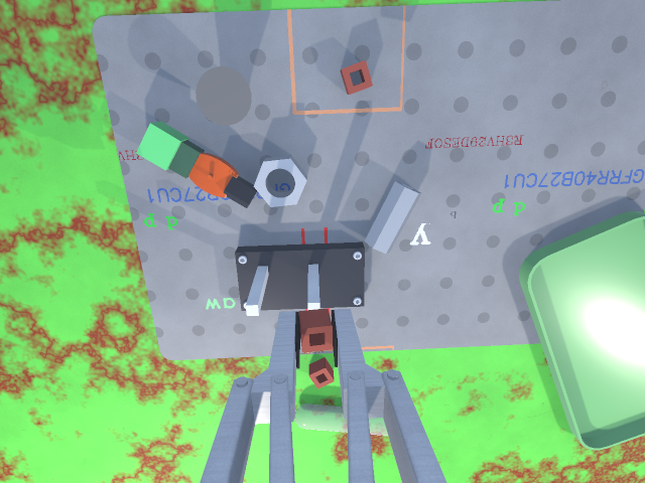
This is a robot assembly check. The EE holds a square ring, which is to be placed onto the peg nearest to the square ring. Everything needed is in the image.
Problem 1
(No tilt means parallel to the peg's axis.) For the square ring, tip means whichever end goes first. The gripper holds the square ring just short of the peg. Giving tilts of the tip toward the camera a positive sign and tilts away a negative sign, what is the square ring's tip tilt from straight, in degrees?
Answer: +7.6°
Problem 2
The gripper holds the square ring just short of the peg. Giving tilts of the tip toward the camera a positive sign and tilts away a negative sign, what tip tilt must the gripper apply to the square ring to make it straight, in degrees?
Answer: -7.6°
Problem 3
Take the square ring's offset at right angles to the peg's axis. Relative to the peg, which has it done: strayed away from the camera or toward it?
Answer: toward
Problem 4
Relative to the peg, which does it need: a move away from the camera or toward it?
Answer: away
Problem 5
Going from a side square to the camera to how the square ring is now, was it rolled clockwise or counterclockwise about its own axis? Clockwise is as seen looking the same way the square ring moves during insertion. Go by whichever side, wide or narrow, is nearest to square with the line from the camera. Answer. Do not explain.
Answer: Clockwise
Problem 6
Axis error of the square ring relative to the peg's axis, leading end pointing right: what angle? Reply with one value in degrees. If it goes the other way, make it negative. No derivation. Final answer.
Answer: -6.6
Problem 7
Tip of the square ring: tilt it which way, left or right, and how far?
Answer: 6.6° to the right
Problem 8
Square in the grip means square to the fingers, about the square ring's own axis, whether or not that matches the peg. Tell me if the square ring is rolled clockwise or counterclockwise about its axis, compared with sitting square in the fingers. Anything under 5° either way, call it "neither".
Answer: neither
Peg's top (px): [314, 308]
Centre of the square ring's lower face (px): [313, 321]
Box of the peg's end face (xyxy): [307, 302, 320, 313]
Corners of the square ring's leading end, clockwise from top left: [298, 310], [328, 307], [328, 330], [299, 334]
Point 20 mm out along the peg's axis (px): [314, 326]
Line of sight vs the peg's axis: 30.0°
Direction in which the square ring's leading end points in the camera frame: [-0.14, -0.46, 0.87]
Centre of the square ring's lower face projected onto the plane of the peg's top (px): [313, 297]
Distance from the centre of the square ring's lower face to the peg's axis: 7.4 mm
